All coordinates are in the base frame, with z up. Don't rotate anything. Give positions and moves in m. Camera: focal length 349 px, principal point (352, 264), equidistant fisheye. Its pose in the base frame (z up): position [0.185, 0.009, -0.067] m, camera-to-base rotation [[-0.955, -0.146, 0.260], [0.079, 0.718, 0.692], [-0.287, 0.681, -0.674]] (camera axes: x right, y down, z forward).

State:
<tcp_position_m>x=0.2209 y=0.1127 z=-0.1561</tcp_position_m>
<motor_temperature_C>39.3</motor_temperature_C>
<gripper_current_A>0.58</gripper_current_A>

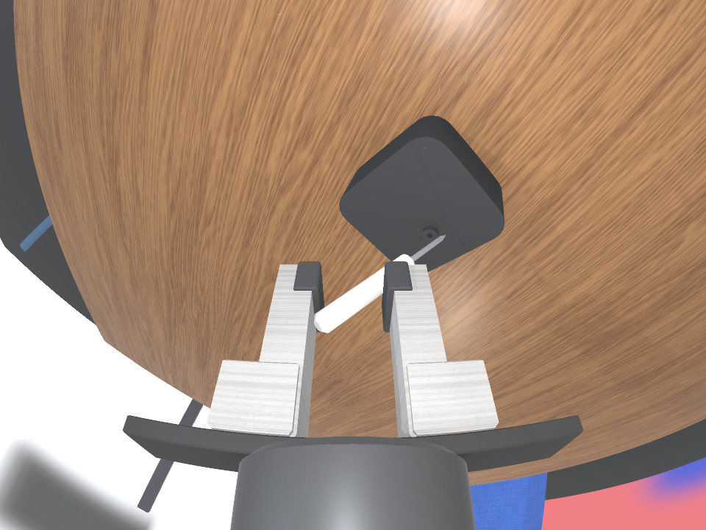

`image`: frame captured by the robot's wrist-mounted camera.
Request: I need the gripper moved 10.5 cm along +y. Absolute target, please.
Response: x=0.2209 y=0.2177 z=-0.1561
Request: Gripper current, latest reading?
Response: 0.58 A
